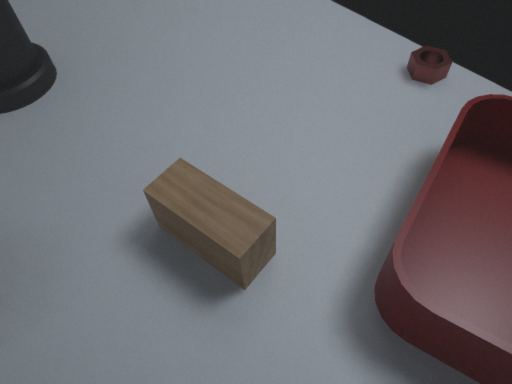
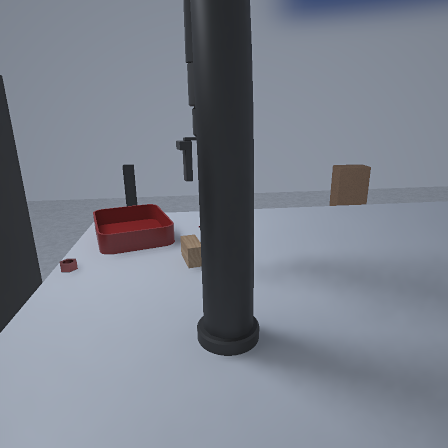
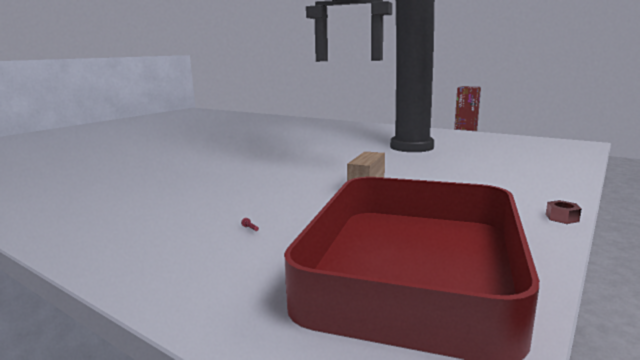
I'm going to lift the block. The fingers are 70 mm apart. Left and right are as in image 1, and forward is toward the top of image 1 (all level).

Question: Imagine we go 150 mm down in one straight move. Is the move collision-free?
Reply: No
